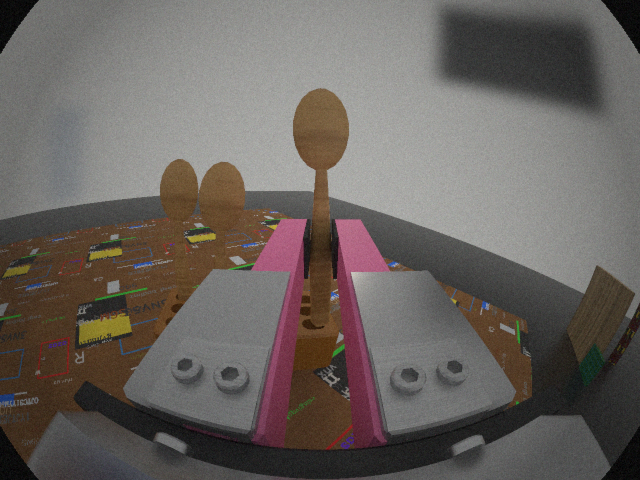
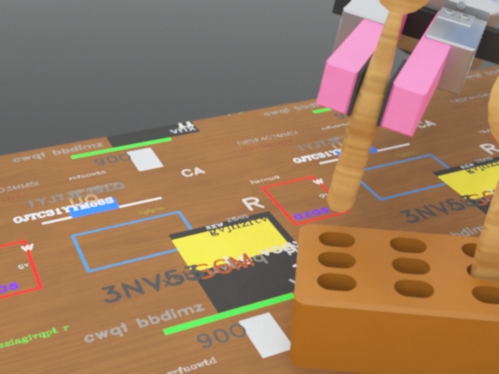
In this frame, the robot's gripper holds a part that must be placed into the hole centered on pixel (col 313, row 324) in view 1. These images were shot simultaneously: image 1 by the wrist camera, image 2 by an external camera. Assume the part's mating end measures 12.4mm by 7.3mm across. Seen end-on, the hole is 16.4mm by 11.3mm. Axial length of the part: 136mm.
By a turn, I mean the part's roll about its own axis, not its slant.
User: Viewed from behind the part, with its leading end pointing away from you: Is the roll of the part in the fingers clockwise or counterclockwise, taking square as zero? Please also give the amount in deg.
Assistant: Counterclockwise, 13°
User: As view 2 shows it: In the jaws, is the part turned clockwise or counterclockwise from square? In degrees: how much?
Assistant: Counterclockwise, 13°
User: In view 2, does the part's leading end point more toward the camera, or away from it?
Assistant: Away
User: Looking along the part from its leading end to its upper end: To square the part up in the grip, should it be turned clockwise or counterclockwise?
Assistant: Counterclockwise
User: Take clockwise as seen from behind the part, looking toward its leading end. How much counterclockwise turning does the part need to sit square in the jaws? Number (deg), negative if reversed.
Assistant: -13
